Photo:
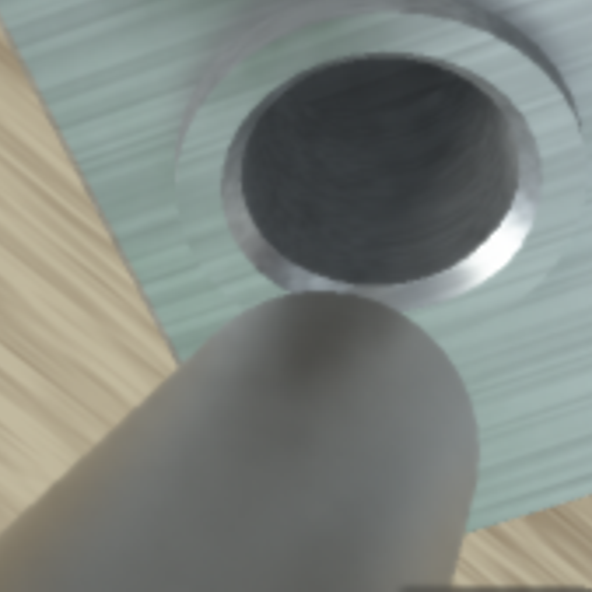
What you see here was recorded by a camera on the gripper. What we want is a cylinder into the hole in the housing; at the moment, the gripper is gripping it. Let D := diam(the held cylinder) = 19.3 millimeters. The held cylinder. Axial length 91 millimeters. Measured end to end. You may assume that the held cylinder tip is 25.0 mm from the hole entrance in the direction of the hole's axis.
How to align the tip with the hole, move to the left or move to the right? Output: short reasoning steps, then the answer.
Tip at (322, 449), hole at (381, 186)
Gap along the axis ≈ 25.0 mm
Pushed straight in, it lands at (306, 202)
Its miss has a component of 76.1 px to the left
Scale that way ≈ 14.38 px/mm
Offset = 76.1 / 14.38 = 5.3 mm
=> Right
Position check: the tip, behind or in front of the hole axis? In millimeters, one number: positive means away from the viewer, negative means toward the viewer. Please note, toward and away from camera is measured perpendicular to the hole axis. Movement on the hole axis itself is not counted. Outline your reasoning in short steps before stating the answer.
Tip at (322, 449), hole at (381, 186)
Gap along the axis ≈ 25.0 mm
Pushed straight in, it lands at (306, 202)
Its miss has a component of 9.6 px away from the viewer
Scale that way ≈ 11.66 px/mm
Offset = 9.6 / 11.66 = 0.8 mm
=> 0.8
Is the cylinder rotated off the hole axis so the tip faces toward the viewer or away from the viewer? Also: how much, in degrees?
Away, 33 deg
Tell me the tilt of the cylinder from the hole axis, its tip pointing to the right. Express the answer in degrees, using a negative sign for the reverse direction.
6
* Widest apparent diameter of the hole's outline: 281 px
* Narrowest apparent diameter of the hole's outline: 227 px
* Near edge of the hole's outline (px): (372, 69)
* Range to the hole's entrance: 19.2 cm
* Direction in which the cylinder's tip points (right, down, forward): [0.11, 0.08, 0.99]
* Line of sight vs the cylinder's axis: 11 deg
